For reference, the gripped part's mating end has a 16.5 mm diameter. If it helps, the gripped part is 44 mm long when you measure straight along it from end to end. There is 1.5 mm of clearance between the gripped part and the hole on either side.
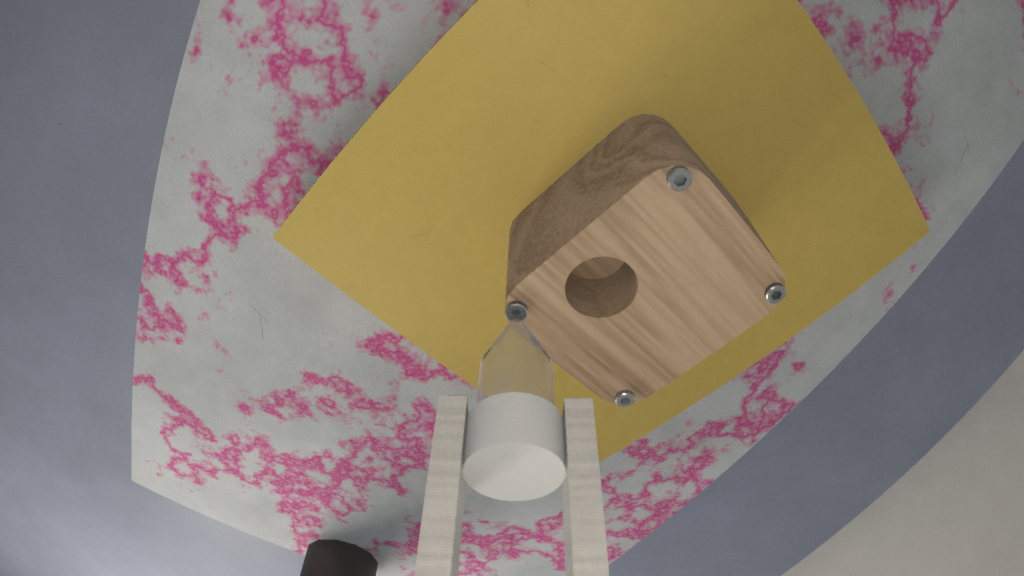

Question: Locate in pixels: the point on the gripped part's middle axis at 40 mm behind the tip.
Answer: (514, 457)
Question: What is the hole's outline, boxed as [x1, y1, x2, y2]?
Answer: [565, 256, 637, 317]
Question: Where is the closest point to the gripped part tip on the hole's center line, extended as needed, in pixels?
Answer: (607, 320)
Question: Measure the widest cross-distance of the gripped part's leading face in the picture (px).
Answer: 17 px
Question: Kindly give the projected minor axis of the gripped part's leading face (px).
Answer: 13 px
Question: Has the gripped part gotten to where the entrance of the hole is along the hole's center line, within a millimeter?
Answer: No
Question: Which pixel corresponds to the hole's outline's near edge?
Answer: (600, 256)
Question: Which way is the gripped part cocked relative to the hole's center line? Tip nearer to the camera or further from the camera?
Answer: Nearer
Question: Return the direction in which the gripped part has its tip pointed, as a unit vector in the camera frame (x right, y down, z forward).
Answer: [0.02, -0.60, 0.80]
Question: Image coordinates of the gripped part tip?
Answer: (517, 325)
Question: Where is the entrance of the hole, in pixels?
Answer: (601, 288)
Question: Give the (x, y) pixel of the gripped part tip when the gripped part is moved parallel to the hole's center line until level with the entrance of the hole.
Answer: (517, 293)
